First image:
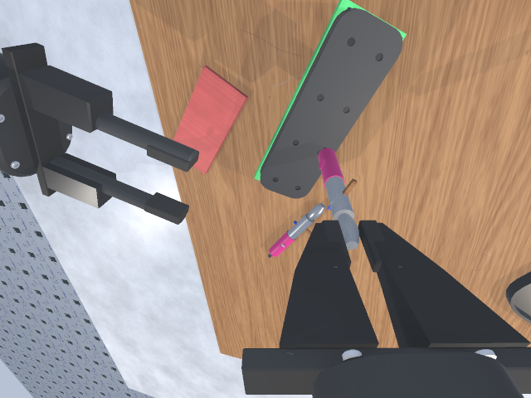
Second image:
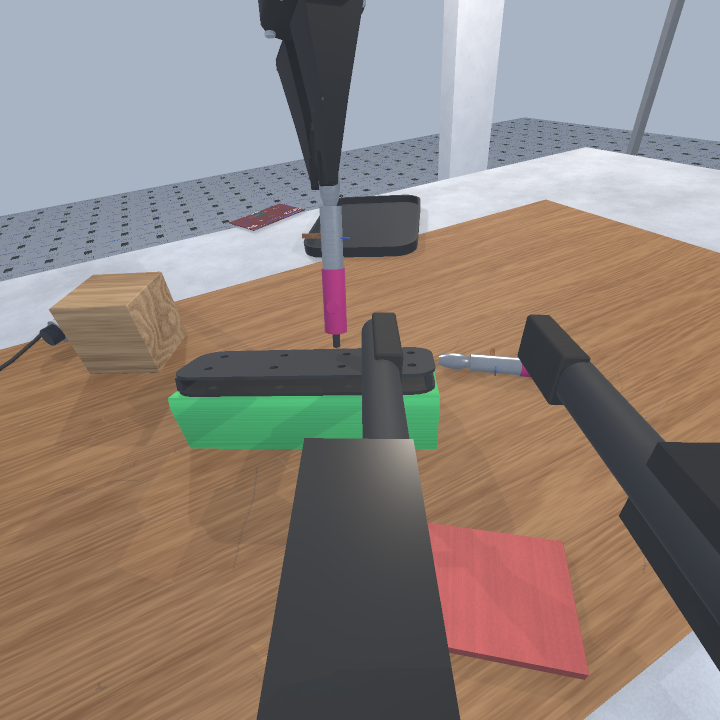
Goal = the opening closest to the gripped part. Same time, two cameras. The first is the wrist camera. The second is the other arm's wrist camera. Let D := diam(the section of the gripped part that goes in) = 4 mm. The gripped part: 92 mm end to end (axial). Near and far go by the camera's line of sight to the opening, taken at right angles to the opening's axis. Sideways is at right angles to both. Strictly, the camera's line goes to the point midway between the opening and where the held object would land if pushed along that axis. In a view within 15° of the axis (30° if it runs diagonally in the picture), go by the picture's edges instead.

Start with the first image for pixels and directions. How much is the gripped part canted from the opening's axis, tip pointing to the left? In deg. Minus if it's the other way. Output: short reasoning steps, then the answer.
Tip at x=325, y=149
50 mm back along its center line: x=336, y=191
If it were straight, that would be at x=339, y=189
The difference has a component of 3.2 px to the left
At about 1.78 px/mm, that's 3.2 / 1.78 = 1.8 mm
Its tail end leans asin(1.8 / 50) = 2° that way, so its tip points to the right
So: -2

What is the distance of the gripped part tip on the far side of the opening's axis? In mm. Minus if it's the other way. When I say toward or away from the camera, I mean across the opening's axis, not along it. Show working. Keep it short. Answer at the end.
The first image: tip at x=325, y=149, opening at x=319, y=152
The second image: tip at x=336, y=346, opening at x=346, y=354
Let g be the gap along the axis, d the offset away from the first image's camera, and s the offset to the right in the first image
s ≈ 4.2 mm
In the first image it looks -0.8 mm out along the axis: 0.5 g + 0.87 d - 0.02 s = -0.8
In the second image it looks 4.4 mm out along the axis: 0.95 g + 0.19 d + 0.23 s = 4.4
Solving: g = 4.3 mm, d = -3.3 mm
So: -3.3

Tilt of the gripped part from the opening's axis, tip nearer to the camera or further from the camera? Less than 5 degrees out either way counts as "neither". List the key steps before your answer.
Tip at x=325, y=149
50 mm back along its center line: x=336, y=191
If it were straight, that would be at x=339, y=189
The difference has a component of 0.4 px further from the camera
At about 1.36 px/mm, that's 0.4 / 1.36 = 0.3 mm
Its tail end leans asin(0.3 / 50) = 0° that way
So: neither

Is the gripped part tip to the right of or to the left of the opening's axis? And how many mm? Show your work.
Tip at x=325, y=149, opening at x=319, y=152
Gap along the axis ≈ 4.2 mm
Pushed straight in, it lands at x=324, y=147
Its miss has a component of 5.8 px to the right
Scale that way ≈ 1.39 px/mm
Offset = 5.8 / 1.39 = 4.2 mm
So: Right, 4.2 mm

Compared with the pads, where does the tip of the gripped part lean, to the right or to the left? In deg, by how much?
Right, 2 degrees

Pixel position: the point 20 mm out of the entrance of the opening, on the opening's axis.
x=324, y=166

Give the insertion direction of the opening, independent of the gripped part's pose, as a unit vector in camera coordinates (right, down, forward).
[0.00, -0.60, 0.80]

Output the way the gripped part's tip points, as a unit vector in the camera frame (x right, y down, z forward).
[0.03, -0.62, 0.79]

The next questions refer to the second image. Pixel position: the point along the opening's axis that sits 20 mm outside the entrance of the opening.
x=344, y=318

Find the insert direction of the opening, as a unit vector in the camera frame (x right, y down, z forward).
[0.05, 0.95, 0.32]

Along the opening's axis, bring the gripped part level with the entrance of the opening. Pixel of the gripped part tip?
x=337, y=354
